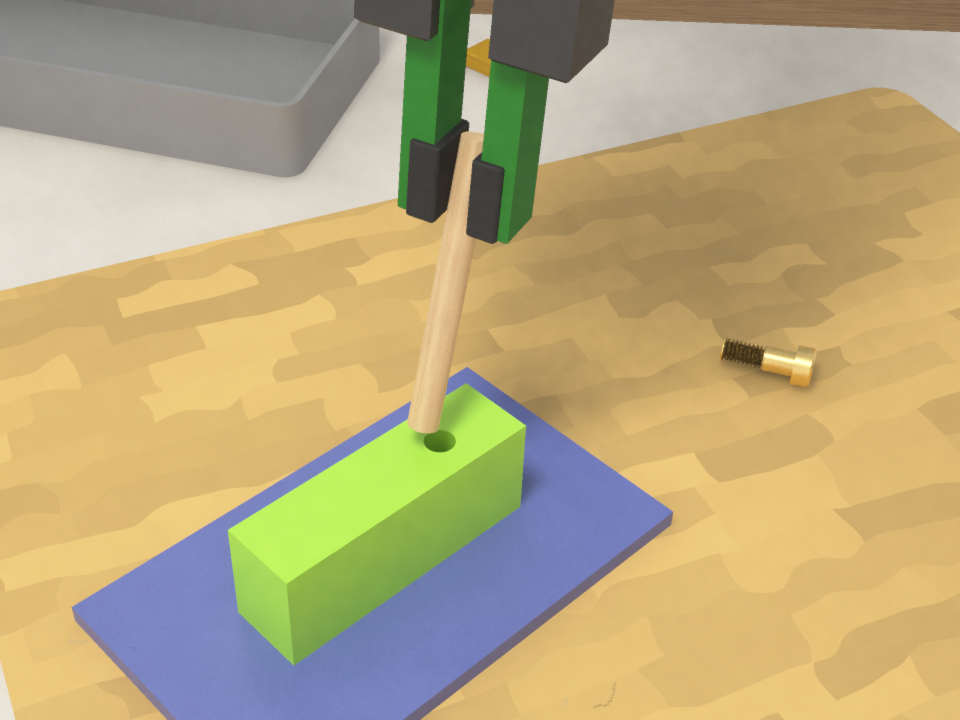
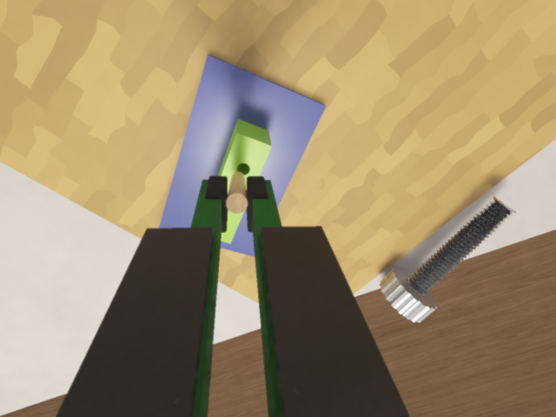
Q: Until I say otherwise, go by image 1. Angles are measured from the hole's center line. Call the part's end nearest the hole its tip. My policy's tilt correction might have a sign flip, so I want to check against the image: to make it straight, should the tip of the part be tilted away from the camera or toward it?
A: The tip should be tilted away from the camera.

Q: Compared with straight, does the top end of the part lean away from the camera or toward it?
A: away

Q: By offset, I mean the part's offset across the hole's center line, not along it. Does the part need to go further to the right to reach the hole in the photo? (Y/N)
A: Y

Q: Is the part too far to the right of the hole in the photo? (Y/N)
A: N

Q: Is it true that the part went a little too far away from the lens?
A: No

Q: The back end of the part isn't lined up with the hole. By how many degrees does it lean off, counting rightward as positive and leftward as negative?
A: +9°

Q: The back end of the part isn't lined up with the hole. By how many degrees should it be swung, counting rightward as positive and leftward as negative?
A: -9°

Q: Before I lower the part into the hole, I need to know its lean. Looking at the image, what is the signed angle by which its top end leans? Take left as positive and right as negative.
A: -9°
